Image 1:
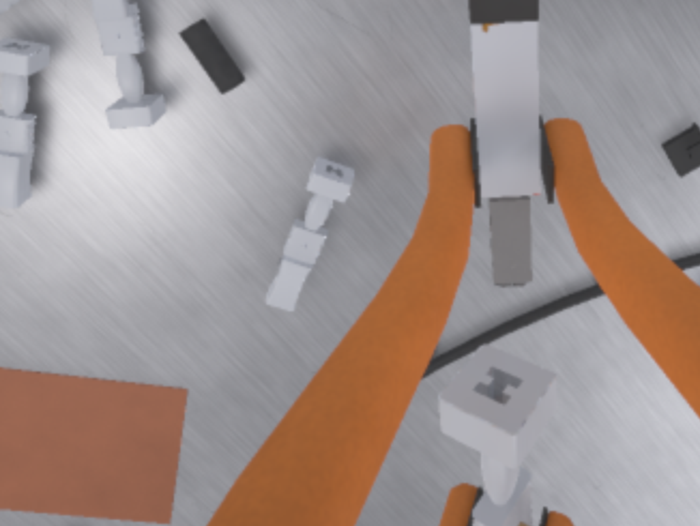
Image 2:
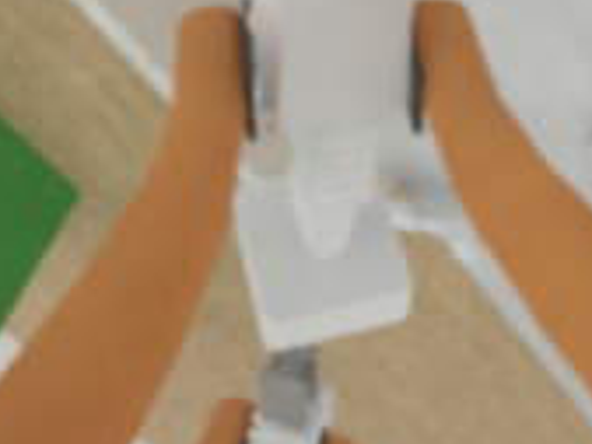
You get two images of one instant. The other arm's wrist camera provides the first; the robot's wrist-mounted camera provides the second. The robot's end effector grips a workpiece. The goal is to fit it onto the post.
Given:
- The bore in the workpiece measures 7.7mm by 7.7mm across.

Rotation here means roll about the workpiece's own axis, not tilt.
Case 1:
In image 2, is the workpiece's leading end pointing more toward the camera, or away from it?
Away

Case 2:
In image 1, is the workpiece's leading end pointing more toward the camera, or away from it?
Toward

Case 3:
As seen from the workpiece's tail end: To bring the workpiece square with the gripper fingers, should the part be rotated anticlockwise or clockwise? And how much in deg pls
12 degrees clockwise

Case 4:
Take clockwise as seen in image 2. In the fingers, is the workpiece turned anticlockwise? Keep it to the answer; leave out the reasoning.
Yes
